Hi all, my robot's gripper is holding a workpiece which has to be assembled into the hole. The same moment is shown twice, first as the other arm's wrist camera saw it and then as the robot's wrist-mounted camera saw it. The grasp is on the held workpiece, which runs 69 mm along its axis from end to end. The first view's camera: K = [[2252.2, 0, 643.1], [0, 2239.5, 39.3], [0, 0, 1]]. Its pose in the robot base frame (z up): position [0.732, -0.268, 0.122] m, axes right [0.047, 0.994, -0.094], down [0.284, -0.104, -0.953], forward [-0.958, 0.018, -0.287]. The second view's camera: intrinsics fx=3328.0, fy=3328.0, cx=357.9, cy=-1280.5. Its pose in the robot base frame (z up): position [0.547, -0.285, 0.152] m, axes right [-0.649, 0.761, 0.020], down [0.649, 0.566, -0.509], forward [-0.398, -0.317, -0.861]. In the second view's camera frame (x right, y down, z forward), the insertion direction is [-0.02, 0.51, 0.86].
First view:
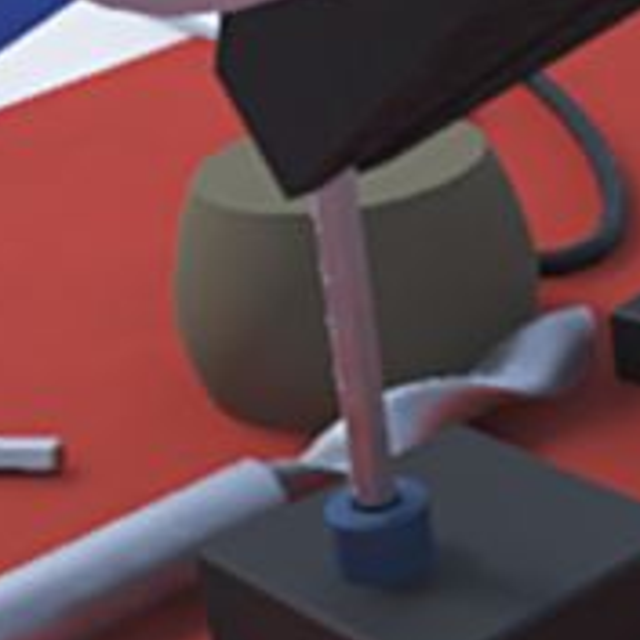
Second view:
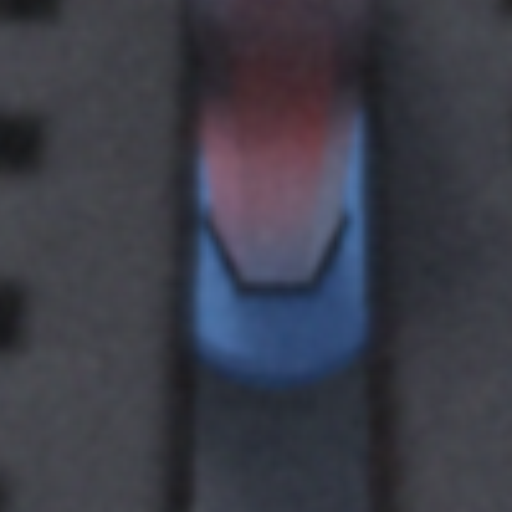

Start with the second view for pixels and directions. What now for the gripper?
It's lined up and straight, so push it straight in.
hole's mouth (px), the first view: (376, 499)
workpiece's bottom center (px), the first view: (375, 498)
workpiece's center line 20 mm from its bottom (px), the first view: (350, 308)
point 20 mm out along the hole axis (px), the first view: (348, 309)
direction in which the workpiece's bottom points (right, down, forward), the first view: [0.09, 0.95, 0.29]
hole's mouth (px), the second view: (276, 222)
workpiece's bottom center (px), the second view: (276, 221)
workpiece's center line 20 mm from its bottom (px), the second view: (278, 150)
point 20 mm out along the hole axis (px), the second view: (275, 145)
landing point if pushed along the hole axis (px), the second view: (276, 222)
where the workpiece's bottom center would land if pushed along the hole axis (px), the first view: (375, 499)

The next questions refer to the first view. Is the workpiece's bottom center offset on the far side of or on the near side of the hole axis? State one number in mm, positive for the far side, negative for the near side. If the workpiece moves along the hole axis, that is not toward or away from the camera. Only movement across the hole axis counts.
0

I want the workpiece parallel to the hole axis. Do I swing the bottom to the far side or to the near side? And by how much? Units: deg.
0.3° to the near side
